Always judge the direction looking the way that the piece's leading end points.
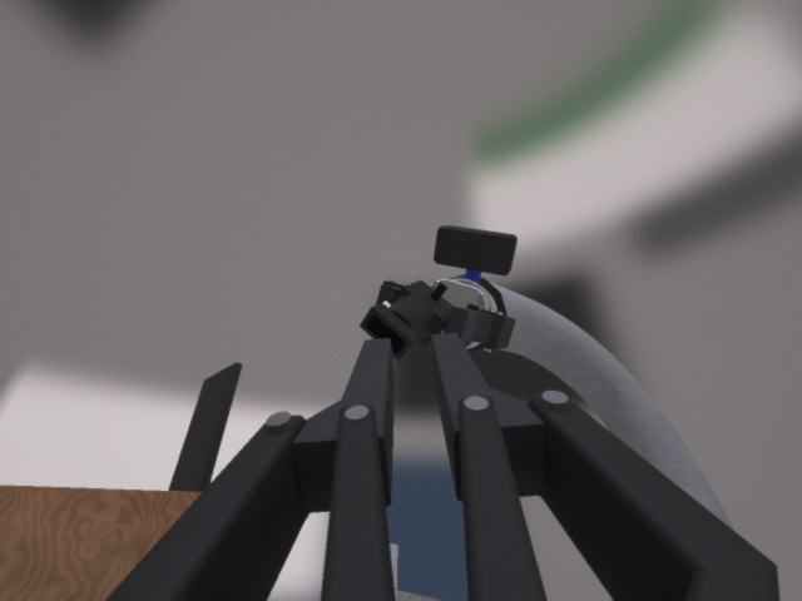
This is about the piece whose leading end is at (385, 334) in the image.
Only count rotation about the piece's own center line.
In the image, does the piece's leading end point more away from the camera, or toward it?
toward

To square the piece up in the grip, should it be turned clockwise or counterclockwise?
clockwise
